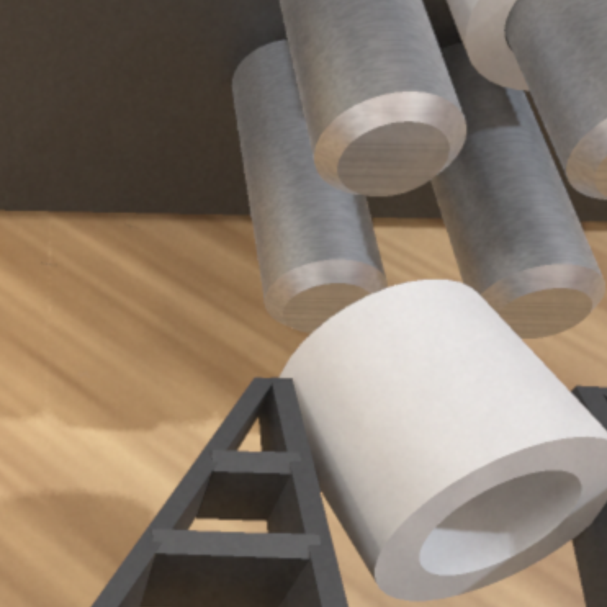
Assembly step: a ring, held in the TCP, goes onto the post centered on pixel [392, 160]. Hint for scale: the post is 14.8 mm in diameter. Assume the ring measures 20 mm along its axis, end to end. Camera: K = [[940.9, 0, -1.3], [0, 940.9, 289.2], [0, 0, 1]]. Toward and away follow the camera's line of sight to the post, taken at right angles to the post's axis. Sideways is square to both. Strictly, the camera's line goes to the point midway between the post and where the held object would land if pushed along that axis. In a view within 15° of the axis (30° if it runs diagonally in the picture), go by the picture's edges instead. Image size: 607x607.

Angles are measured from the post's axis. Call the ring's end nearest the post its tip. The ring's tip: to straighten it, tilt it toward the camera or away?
Toward, by 2.6°.
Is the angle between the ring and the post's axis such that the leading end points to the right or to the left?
left
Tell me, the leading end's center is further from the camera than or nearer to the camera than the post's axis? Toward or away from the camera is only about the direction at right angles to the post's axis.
further
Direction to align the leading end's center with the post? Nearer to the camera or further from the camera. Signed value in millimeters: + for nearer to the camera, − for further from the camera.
13.0
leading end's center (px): (378, 364)
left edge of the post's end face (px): (338, 175)
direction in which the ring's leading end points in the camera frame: [-0.24, -0.65, 0.72]
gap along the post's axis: 15.5 mm
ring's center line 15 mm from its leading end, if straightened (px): (409, 498)
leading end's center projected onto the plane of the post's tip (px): (352, 249)
